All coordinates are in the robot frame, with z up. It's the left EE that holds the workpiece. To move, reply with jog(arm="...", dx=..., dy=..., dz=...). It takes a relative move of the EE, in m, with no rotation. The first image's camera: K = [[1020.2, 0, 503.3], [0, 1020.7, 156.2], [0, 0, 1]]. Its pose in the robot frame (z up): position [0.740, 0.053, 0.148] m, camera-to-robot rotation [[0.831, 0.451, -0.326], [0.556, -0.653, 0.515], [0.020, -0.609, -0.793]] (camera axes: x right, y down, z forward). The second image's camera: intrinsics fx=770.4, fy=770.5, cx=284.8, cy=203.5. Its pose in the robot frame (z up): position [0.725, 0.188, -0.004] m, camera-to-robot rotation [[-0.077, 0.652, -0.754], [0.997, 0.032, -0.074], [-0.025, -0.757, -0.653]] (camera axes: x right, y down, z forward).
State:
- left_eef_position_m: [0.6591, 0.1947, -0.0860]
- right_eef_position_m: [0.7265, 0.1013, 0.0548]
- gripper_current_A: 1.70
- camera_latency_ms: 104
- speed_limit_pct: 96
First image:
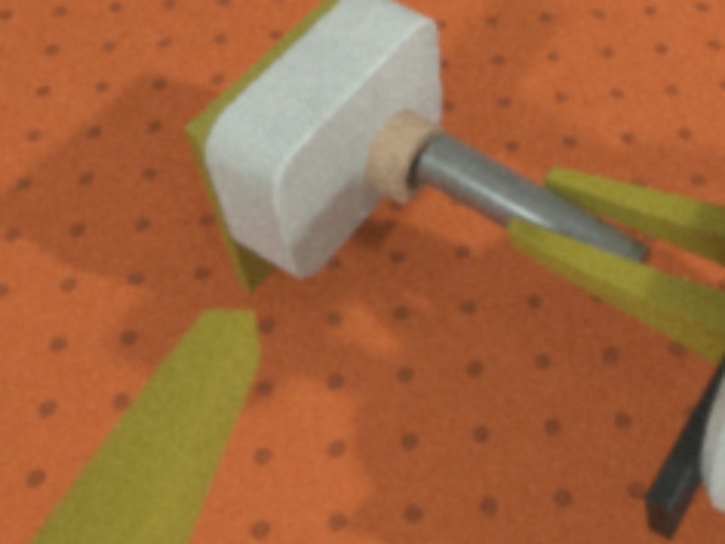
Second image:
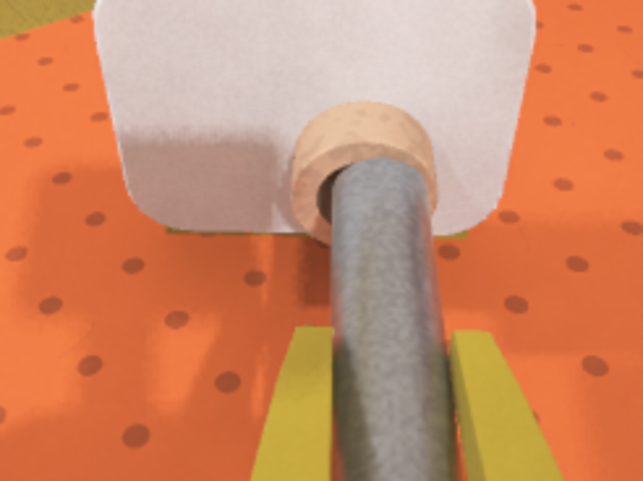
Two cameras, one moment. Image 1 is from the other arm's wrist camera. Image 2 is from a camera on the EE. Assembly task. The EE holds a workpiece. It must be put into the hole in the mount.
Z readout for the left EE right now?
-0.0860
